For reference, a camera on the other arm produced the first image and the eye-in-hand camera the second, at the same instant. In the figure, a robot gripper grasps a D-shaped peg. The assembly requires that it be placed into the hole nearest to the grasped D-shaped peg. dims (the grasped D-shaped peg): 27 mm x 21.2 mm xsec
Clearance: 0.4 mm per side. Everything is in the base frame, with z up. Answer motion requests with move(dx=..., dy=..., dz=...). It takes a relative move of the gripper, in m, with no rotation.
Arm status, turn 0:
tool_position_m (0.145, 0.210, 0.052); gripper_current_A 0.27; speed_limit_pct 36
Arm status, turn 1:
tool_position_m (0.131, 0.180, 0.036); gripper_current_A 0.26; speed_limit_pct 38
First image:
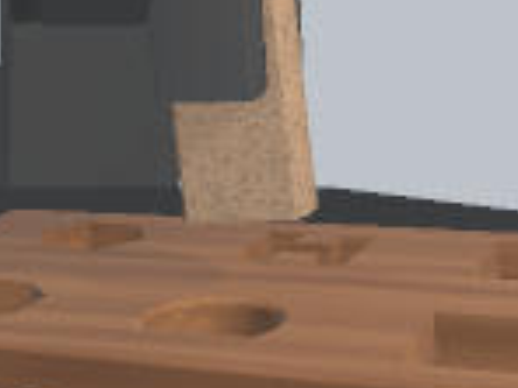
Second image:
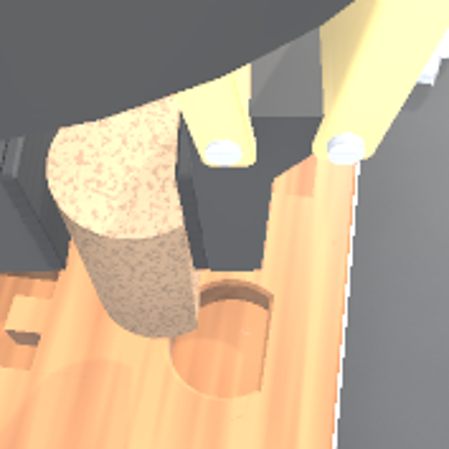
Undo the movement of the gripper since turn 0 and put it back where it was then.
move(dx=0.014, dy=0.030, dz=0.016)
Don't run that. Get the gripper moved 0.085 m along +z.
move(dx=0.000, dy=0.000, dz=0.085)
